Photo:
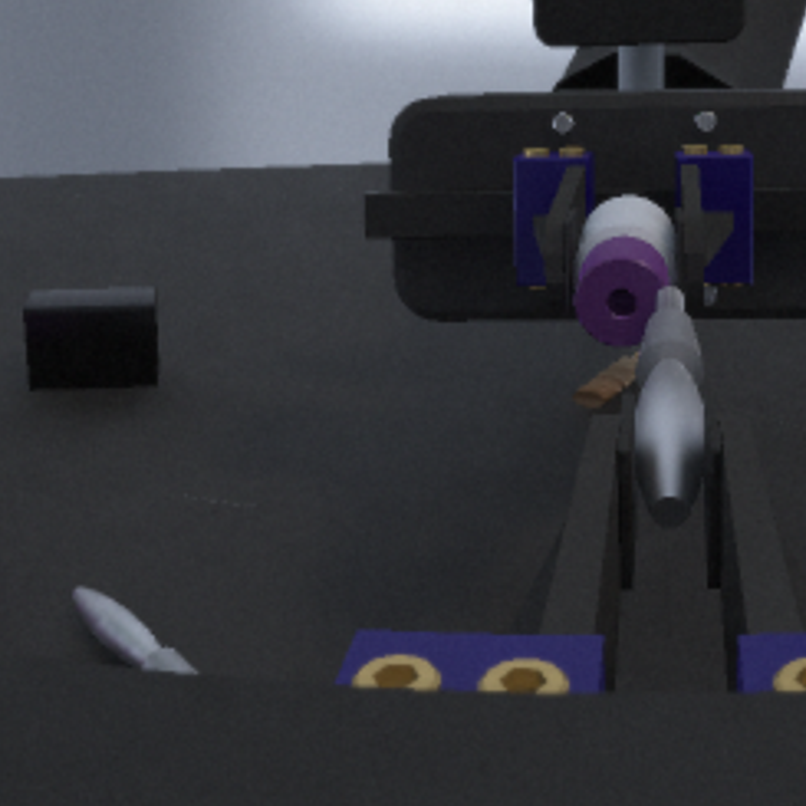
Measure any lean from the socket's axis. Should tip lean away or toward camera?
away
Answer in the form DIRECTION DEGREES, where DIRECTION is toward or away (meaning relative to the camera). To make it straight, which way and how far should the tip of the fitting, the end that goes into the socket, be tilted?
away 3
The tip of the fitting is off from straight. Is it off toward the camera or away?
toward
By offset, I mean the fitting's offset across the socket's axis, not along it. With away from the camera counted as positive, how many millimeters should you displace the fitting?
1.2 mm
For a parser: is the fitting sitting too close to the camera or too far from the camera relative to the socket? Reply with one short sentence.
It is too close to the camera.
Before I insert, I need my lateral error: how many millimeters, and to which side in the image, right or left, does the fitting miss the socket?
7.7 mm, right
